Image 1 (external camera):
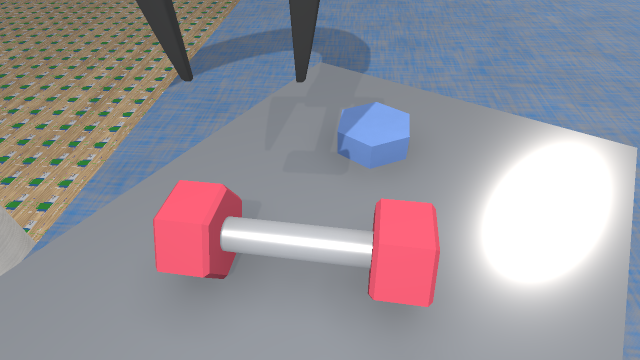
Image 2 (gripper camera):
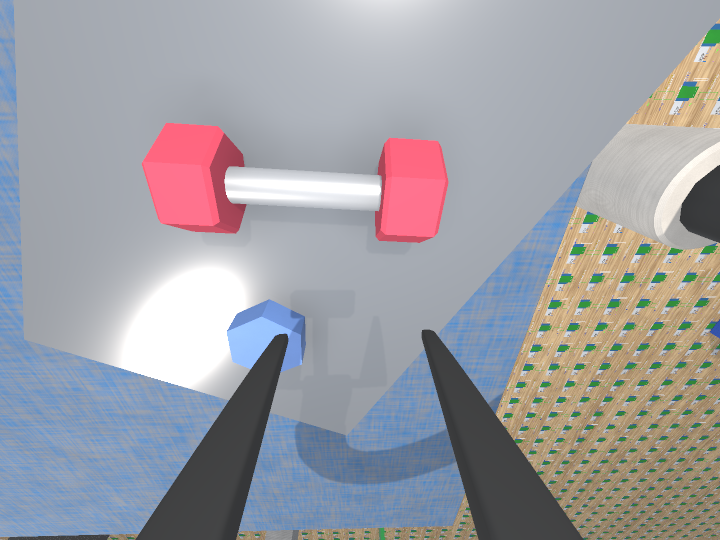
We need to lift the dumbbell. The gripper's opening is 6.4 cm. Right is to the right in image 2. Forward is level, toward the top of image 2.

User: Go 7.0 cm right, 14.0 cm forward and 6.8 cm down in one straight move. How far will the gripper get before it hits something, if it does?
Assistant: All the way
